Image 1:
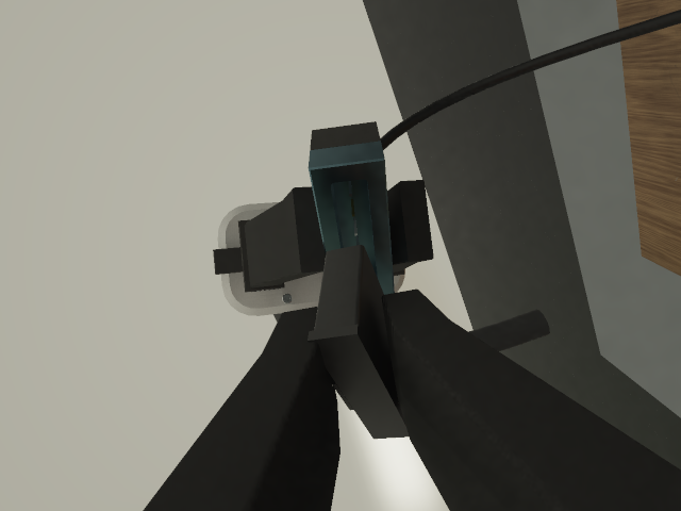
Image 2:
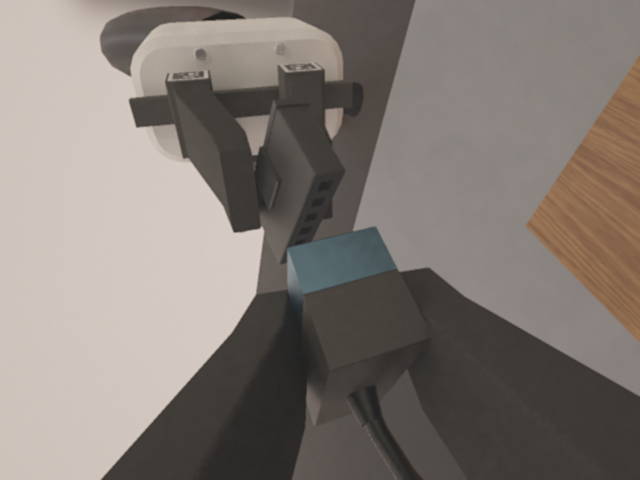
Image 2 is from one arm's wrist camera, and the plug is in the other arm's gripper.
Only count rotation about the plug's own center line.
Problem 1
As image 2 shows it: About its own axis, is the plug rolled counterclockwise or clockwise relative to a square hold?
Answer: clockwise
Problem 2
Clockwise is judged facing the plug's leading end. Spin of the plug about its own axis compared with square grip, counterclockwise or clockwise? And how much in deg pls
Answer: clockwise, 12°
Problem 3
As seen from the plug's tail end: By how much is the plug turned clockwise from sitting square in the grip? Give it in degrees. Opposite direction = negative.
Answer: -12
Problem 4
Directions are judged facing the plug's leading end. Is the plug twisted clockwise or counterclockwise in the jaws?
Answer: clockwise
